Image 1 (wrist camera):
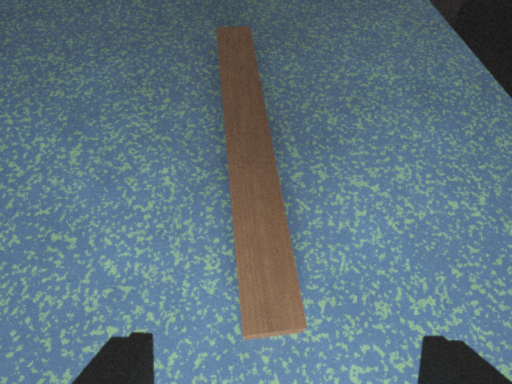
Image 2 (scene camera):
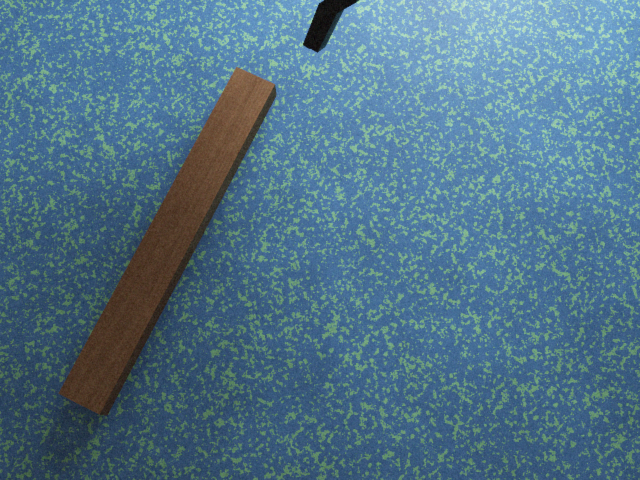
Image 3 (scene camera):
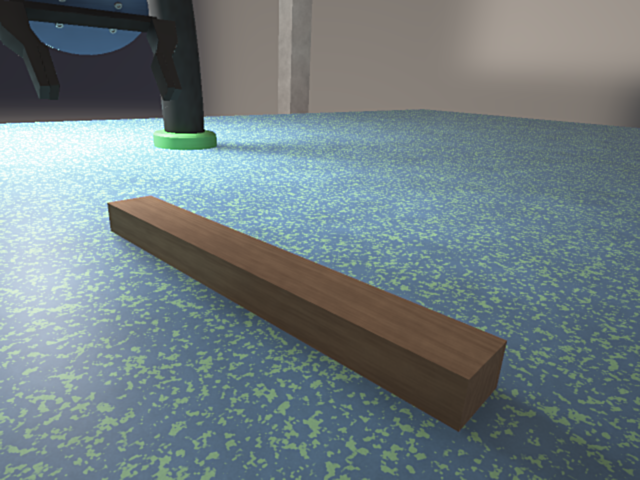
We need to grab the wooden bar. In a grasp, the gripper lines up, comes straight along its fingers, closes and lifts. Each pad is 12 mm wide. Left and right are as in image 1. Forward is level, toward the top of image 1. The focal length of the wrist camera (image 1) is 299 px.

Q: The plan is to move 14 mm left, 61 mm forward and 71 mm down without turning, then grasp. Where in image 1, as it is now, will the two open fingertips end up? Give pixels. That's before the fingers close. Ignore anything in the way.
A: (181, 238) and (299, 240)

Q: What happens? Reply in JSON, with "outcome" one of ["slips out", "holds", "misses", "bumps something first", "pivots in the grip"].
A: {"outcome": "holds"}

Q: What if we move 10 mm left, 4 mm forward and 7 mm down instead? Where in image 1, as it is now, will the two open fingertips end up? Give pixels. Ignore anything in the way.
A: (125, 344) and (365, 346)

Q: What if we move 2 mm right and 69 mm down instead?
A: (200, 366) and (347, 367)
